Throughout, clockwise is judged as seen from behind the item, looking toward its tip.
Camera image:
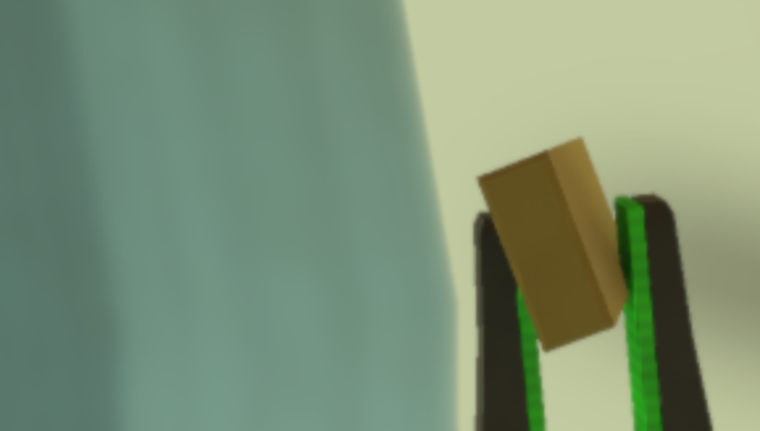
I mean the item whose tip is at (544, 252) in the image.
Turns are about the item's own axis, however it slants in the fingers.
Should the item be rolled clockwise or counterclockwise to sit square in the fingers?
counterclockwise
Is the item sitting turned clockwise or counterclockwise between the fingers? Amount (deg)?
15° clockwise
